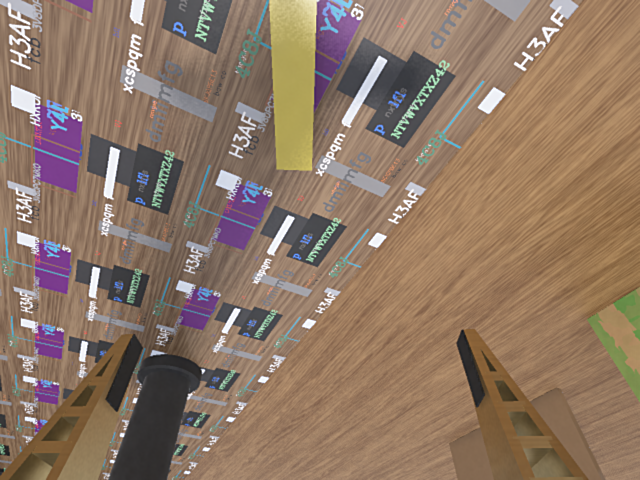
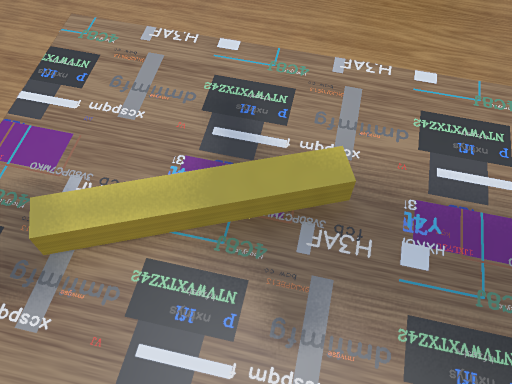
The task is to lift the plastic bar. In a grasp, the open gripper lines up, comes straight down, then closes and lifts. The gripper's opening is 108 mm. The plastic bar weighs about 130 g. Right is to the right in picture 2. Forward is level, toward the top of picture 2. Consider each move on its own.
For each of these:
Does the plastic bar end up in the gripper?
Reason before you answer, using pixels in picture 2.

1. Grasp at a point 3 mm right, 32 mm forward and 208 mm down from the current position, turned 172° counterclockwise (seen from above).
Open fingertips: (259, 80) and (280, 200)
Their height above the table: 12 mm
Way in: a finger hits the plastic bar at (288, 191).
Answer: No.

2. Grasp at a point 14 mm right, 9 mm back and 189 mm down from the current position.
Open fingertips: (264, 105) and (315, 242)
Their height above the table: 30 mm
Way in: clear.
Between the pads: nothing. They close 6 mm short of it.
Answer: No.

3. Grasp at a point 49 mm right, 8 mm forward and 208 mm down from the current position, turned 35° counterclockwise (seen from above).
Open fingertips: (273, 125) and (403, 208)
Their height above the table: 11 mm
Way in: clear.
The fingers overlap it by 13 mm from their tips.
They meet a corner or a slope.
That's too steep for friction to hold.
Answer: No.
